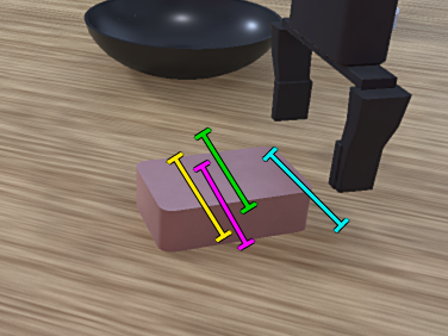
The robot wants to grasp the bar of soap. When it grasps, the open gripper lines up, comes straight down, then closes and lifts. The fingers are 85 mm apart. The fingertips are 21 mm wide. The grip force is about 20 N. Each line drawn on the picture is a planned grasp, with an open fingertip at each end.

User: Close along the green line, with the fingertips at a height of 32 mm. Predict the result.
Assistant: The fingers miss it, and close on air.
